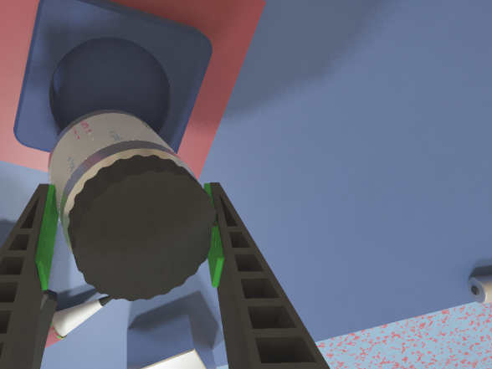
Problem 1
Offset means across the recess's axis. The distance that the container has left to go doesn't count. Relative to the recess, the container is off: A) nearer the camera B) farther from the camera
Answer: B
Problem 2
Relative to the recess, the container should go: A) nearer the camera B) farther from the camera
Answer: A
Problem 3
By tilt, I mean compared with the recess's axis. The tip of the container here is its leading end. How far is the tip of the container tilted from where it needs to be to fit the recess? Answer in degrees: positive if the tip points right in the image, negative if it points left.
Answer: -15.1°
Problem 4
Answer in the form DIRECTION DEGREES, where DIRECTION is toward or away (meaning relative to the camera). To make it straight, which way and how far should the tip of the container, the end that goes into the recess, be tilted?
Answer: toward 2.6
